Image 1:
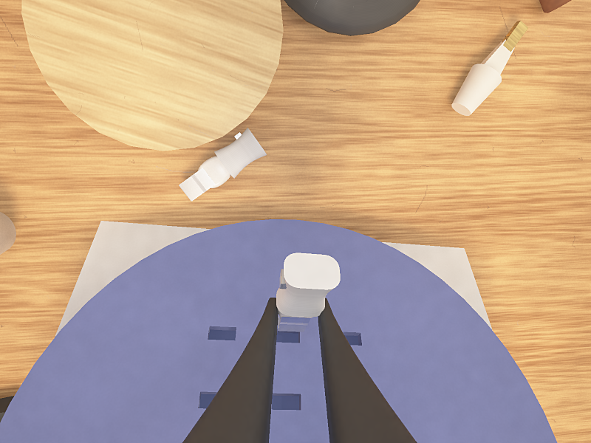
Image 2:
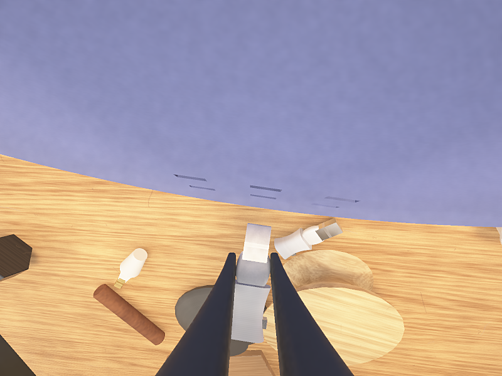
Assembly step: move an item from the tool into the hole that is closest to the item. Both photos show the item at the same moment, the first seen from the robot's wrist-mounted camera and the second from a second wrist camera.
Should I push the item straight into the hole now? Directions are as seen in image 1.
Yes. It's lined up and straight, so guide it straight in.

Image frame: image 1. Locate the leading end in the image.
(290, 325)

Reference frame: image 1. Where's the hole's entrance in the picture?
(286, 335)

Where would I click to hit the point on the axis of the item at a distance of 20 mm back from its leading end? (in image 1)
(298, 305)

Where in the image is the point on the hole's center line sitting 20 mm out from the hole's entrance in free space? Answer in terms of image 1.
(293, 317)

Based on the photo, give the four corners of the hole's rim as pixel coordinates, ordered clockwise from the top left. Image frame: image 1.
(274, 328), (299, 329), (300, 343), (273, 342)

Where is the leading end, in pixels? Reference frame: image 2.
(259, 224)

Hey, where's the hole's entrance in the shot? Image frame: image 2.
(263, 196)

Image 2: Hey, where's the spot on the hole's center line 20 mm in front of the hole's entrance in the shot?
(256, 243)

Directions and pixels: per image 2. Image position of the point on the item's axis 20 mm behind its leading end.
(252, 273)

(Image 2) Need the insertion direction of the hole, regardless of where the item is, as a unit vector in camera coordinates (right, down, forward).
[0.14, -0.98, 0.14]

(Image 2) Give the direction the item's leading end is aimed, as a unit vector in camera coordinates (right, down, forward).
[0.15, -0.98, 0.14]

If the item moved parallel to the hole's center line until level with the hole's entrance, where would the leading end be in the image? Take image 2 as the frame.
(263, 196)

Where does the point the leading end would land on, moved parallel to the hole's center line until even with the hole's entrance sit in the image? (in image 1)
(286, 336)
